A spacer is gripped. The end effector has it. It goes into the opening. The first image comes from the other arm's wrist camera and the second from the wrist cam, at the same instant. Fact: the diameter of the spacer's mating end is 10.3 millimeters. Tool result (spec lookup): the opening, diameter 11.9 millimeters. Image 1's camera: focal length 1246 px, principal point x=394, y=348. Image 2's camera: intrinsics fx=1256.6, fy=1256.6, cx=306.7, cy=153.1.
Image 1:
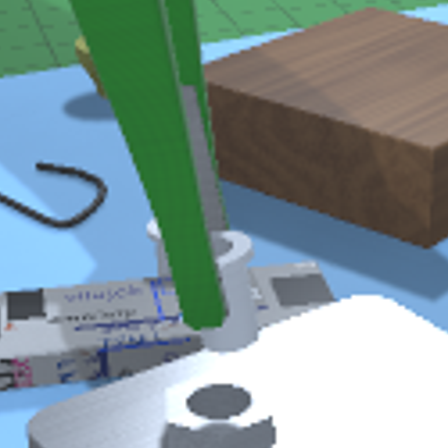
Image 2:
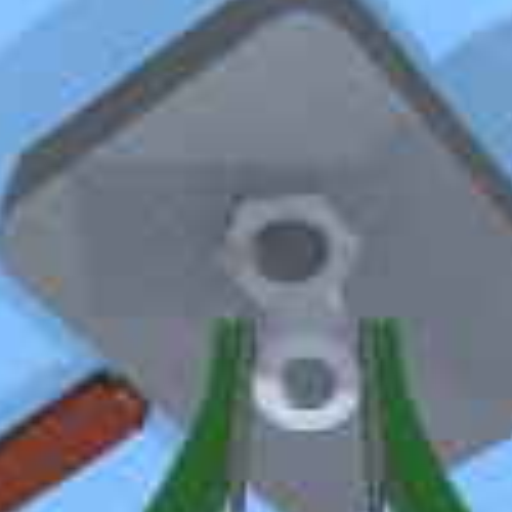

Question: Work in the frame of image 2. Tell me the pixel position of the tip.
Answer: x=307, y=315
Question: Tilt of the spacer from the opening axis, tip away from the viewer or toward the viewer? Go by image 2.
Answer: Away
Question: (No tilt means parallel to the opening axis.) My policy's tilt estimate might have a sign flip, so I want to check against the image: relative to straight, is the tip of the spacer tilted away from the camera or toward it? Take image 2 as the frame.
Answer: The tip is tilted away from the camera.
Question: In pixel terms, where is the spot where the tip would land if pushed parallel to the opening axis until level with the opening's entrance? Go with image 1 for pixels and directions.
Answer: x=234, y=393
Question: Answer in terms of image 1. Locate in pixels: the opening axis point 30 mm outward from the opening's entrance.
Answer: x=212, y=252
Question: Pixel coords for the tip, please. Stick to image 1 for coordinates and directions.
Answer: x=231, y=337
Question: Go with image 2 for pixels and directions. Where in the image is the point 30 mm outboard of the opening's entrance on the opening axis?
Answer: x=288, y=389
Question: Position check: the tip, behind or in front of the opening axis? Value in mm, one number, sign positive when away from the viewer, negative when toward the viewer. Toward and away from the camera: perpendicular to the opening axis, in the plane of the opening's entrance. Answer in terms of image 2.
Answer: 2
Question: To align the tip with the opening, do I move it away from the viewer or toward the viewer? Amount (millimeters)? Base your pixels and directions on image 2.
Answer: Toward, 2 mm
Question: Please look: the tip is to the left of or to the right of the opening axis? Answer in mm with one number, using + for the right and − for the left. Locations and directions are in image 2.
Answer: 3
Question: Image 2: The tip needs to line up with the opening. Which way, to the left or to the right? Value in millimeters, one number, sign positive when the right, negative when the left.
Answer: -3
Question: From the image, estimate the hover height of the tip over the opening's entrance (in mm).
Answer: 12 mm
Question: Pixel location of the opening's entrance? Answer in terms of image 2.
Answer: x=289, y=251
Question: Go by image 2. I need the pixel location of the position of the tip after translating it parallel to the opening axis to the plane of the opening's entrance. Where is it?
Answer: x=306, y=264
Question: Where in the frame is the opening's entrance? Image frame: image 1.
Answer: x=219, y=401
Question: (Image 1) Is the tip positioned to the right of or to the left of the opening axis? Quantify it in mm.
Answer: Right, 3 mm
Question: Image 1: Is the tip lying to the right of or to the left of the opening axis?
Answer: Right
